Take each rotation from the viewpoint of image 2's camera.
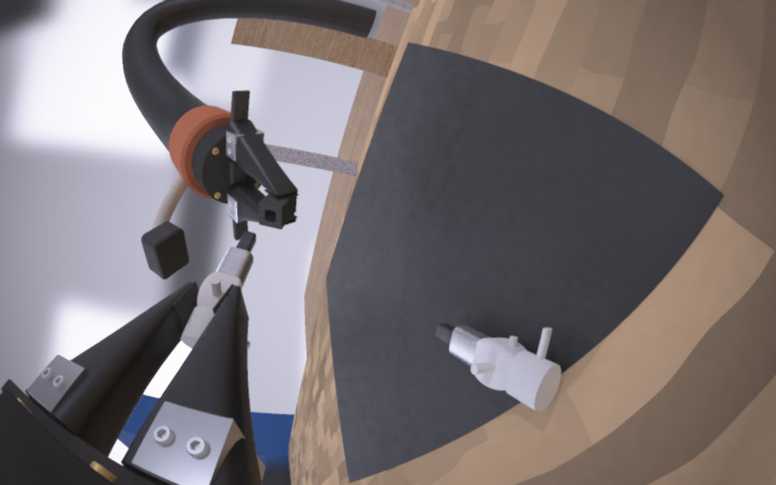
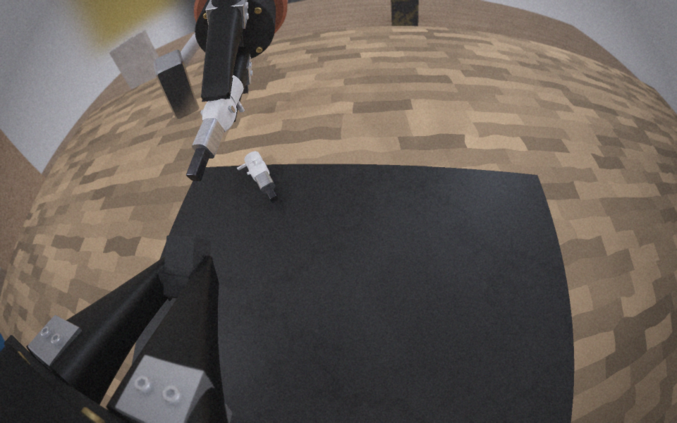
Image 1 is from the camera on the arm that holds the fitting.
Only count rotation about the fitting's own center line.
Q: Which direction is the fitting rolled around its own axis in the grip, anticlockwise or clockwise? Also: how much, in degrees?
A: 18.3° anticlockwise

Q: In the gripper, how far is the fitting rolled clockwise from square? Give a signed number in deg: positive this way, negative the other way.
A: -18.3

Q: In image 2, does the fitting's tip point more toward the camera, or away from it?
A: toward
